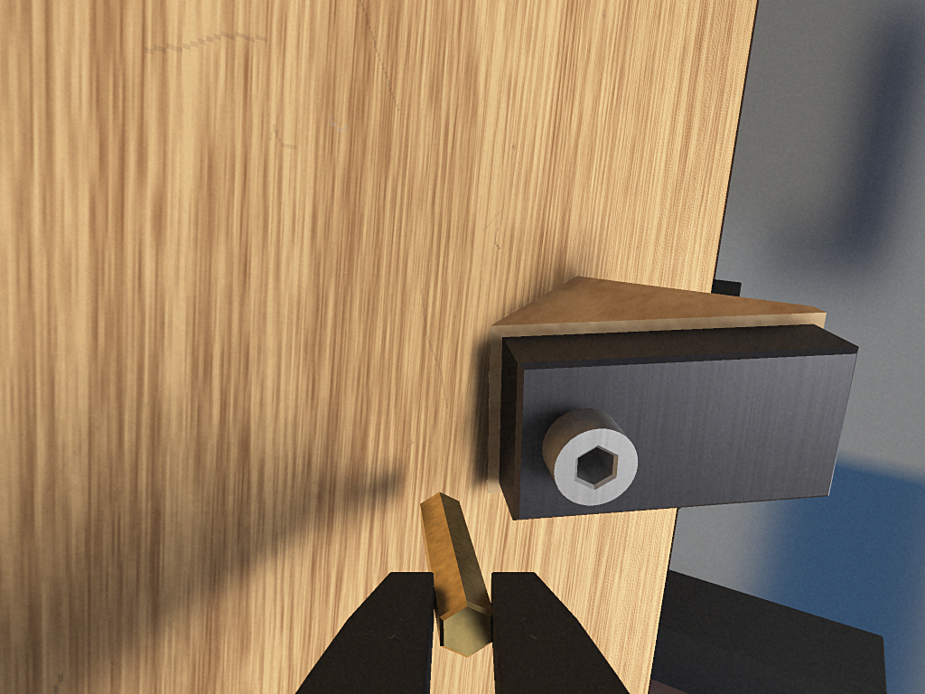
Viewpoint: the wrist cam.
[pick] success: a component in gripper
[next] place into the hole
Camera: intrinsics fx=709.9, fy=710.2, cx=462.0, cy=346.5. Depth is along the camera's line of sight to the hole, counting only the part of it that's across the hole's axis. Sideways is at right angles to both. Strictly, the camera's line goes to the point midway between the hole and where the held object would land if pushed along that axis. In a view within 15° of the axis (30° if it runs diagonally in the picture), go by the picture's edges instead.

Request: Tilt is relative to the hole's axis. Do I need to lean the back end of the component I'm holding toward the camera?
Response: No.
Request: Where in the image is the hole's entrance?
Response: (596, 467)
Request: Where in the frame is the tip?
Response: (439, 512)
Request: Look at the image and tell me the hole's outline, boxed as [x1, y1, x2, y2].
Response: [577, 449, 614, 485]
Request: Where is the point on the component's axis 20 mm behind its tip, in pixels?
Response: (452, 565)
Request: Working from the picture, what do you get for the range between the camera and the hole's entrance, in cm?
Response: 14.6 cm
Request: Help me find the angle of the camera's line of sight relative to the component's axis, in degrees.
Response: 24
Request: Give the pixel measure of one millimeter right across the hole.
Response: 5.0
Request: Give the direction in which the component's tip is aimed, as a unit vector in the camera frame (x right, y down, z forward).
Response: [-0.12, -0.18, 0.98]
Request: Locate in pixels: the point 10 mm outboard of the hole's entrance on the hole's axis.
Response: (613, 494)
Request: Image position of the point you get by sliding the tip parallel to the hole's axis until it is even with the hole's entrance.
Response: (433, 479)
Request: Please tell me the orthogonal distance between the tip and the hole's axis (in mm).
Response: 32.6
